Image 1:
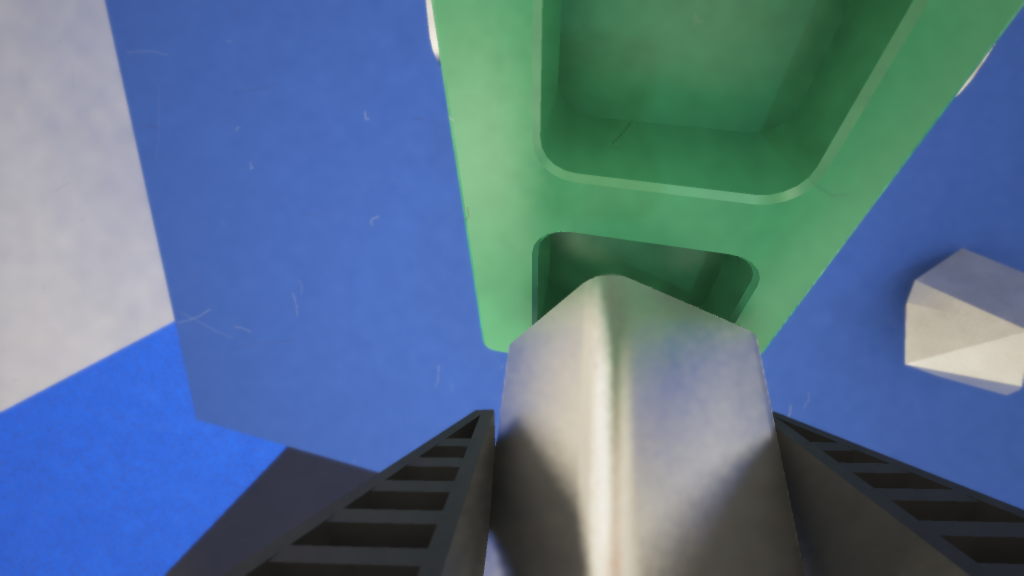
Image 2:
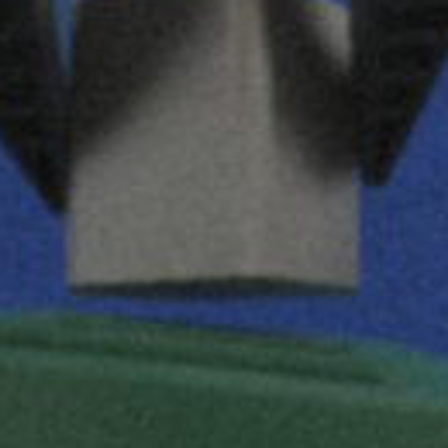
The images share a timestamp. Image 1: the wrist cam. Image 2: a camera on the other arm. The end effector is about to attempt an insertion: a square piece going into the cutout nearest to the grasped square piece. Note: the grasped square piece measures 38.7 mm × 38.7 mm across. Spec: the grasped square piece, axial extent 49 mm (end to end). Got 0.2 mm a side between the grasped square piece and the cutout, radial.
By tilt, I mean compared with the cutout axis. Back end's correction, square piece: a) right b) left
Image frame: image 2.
a

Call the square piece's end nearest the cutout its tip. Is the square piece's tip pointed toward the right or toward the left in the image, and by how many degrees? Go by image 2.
Toward the right, 6°

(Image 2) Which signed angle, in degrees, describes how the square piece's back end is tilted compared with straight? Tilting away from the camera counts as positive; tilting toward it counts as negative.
+3°

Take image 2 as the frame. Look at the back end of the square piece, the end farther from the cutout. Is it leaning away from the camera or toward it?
Away

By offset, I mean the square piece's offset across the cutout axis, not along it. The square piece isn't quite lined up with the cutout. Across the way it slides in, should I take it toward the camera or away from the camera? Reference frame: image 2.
toward

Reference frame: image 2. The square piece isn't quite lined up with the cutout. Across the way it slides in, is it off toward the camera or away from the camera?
away

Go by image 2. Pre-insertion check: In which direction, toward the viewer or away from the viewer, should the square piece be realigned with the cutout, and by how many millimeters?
Toward the viewer, 4 mm
